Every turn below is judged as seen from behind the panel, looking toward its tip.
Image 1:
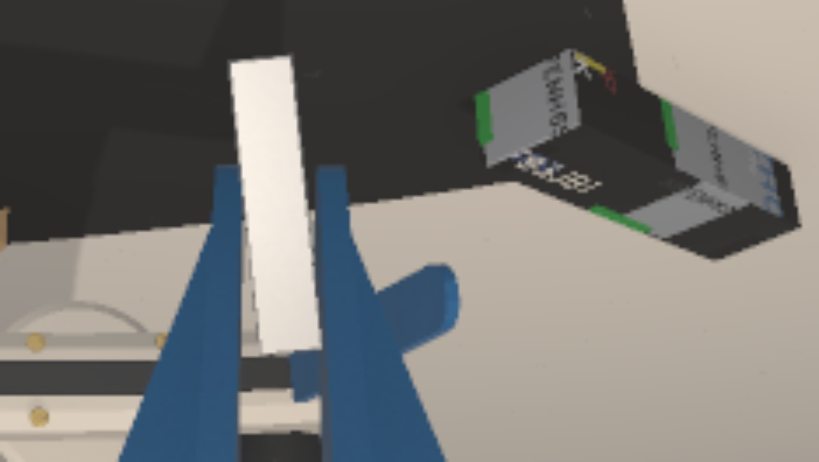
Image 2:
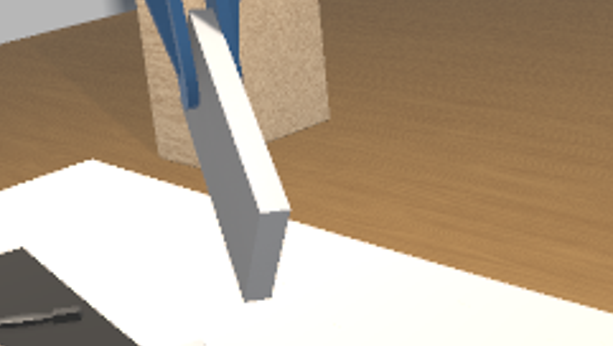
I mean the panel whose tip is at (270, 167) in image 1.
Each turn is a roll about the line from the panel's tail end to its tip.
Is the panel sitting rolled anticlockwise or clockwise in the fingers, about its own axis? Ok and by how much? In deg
Anticlockwise, 7°

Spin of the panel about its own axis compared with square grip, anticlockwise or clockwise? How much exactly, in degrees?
Anticlockwise, 7°

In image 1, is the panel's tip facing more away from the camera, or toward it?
Away

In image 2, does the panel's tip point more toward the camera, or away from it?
Toward
